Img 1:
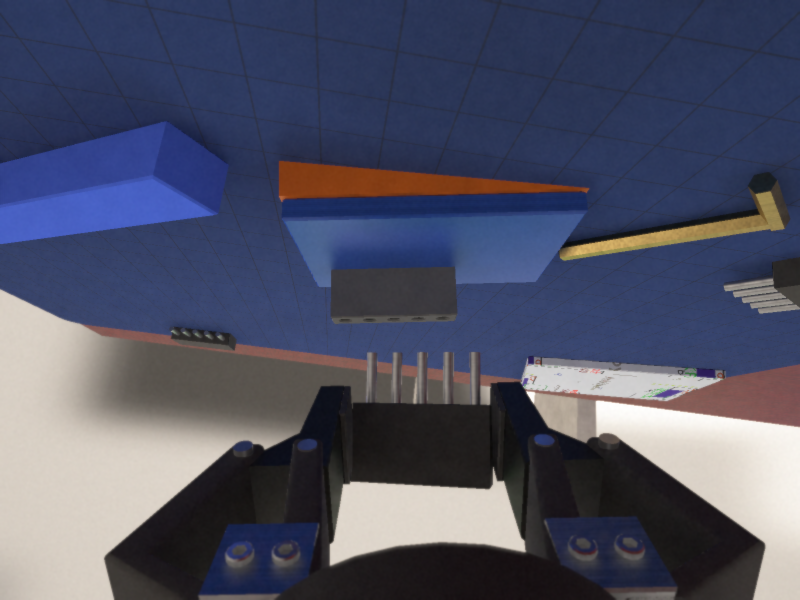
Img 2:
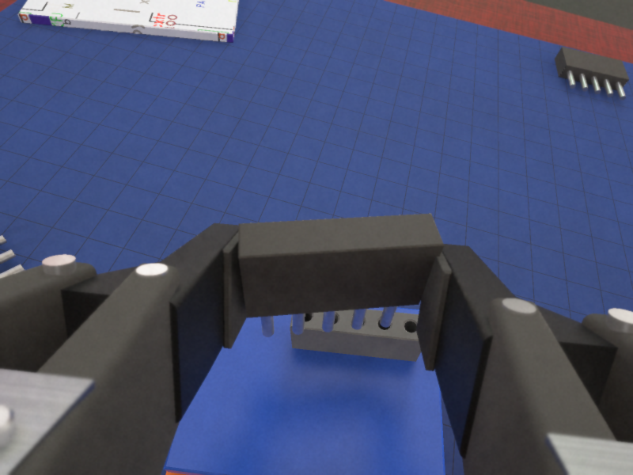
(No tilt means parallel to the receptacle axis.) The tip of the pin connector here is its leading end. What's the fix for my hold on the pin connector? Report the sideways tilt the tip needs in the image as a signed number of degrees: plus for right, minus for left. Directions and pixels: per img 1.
-2°

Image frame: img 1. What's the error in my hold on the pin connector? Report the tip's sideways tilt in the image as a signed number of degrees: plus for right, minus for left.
2°

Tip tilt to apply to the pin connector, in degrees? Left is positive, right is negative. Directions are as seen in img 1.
+2°

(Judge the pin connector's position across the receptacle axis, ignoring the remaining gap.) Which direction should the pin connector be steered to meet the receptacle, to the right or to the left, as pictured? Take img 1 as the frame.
It should be steered to the left.

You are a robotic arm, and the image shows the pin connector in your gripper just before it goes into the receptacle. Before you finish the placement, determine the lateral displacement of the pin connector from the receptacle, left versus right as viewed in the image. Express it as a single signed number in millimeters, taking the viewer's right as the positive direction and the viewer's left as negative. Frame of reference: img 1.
+8.7 mm

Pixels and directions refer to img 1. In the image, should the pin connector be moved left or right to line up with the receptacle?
Left

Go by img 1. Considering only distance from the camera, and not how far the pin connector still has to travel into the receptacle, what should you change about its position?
Move it farther from the camera

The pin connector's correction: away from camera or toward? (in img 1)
Away from the camera.

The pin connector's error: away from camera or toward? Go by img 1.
Toward the camera.

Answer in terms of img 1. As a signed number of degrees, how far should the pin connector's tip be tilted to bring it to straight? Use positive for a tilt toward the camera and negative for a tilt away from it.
-4°

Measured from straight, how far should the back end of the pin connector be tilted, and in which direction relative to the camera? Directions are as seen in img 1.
4°, toward the camera
